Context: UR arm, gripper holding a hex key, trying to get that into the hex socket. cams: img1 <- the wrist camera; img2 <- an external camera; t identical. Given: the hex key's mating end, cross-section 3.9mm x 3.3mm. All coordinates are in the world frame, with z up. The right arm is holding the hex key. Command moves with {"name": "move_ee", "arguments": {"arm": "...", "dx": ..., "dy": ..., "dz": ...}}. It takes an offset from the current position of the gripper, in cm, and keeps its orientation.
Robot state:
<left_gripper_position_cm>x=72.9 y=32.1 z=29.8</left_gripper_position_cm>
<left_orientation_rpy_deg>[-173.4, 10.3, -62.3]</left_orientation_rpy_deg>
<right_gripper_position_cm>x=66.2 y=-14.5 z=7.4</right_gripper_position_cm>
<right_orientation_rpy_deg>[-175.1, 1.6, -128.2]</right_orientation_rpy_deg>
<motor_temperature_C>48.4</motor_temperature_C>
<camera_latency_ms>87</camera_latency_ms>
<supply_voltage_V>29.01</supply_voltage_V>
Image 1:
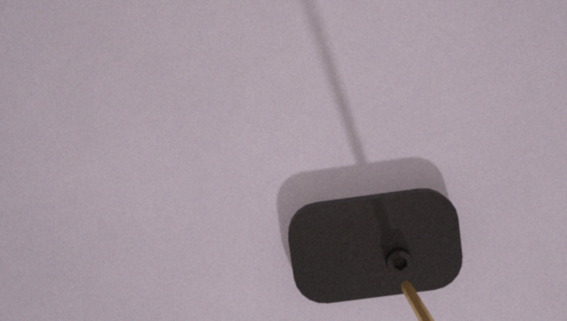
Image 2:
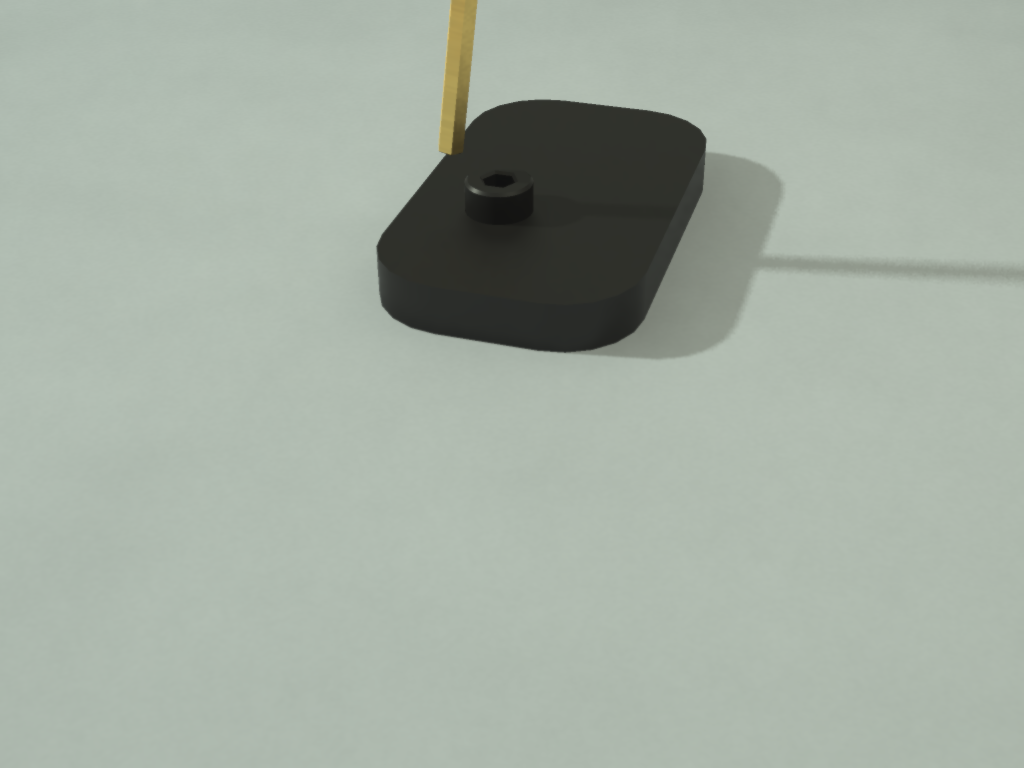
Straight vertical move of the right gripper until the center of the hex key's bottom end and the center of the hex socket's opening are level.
{"name": "move_ee", "arguments": {"arm": "right", "dx": 0.0, "dy": 0.0, "dz": -0.4}}
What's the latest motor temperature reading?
48.4 C
